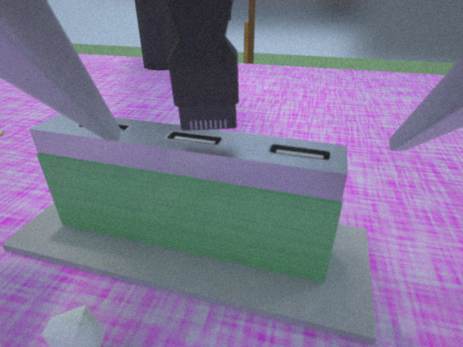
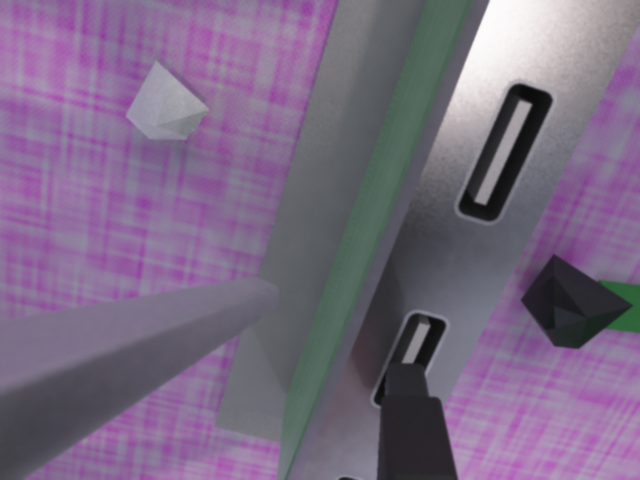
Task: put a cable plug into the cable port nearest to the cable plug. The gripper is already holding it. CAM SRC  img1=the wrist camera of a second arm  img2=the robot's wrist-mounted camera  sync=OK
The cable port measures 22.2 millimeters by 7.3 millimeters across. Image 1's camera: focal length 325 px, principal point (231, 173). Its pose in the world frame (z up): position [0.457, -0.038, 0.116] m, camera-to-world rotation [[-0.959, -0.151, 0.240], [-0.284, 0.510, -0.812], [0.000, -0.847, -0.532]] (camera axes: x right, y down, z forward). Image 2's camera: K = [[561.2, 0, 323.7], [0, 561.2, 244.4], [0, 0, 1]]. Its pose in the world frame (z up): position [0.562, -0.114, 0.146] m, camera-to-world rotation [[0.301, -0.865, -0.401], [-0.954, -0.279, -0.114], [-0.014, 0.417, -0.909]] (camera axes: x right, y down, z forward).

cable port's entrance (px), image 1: (194, 138)
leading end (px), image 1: (209, 126)
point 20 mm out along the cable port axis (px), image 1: (190, 89)
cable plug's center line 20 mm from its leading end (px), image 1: (204, 75)
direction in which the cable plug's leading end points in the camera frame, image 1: [0.04, 0.82, 0.56]
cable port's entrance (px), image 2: (408, 363)
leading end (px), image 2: (402, 411)
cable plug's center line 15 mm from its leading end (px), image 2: (409, 473)
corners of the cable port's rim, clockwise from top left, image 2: (411, 310), (449, 321), (405, 412), (371, 403)
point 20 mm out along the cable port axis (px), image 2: (424, 441)
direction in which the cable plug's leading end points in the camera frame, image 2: [0.05, -0.38, 0.92]
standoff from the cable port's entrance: 5.9 mm
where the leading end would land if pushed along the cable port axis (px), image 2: (398, 390)
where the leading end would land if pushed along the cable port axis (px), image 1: (209, 139)
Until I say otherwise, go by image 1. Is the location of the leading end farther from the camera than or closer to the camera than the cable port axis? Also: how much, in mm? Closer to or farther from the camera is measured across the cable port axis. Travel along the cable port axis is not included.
closer, 2.1 mm
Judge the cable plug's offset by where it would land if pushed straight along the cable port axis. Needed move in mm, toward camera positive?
-2.1 mm
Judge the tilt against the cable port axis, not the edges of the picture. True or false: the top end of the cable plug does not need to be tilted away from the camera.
False
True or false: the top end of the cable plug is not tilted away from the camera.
True
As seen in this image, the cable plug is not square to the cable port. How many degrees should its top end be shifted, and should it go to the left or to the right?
2 degrees, to the right
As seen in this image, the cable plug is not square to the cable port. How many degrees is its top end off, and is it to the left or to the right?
2 degrees, to the left
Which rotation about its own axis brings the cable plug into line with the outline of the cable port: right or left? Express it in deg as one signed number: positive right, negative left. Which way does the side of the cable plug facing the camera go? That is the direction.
-17
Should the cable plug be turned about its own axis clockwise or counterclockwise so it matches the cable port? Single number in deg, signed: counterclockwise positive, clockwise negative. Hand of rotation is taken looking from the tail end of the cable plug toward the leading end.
-17
